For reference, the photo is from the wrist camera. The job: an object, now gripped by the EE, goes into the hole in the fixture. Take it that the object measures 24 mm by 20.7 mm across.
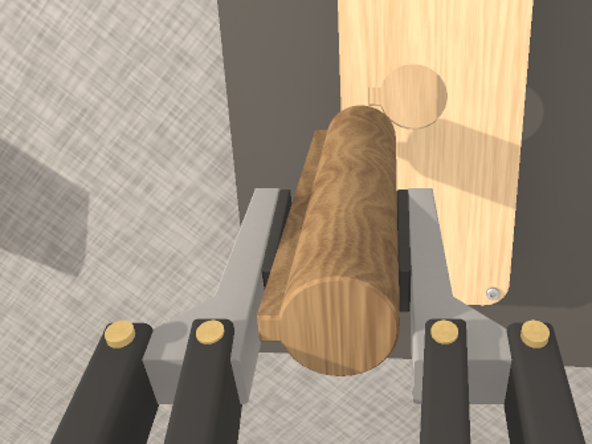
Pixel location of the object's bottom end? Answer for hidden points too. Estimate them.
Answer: (361, 137)
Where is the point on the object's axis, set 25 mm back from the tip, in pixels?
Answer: (357, 171)
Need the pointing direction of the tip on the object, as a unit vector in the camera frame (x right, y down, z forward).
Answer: [0.00, -0.38, 0.92]
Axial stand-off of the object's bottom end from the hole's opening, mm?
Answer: 13.0 mm
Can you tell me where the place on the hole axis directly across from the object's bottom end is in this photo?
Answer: (411, 110)
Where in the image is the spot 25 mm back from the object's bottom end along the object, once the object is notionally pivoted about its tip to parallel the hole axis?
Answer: (350, 171)
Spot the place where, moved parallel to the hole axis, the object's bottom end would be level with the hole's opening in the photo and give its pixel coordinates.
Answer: (365, 122)
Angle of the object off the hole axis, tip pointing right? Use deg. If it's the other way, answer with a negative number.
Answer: -4
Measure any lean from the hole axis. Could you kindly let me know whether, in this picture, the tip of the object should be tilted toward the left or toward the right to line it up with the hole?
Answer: The tip should be tilted toward the right.
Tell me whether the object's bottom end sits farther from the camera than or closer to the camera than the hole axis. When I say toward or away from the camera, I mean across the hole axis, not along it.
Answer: farther
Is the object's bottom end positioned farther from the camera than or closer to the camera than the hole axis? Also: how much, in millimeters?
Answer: 11.6 mm farther
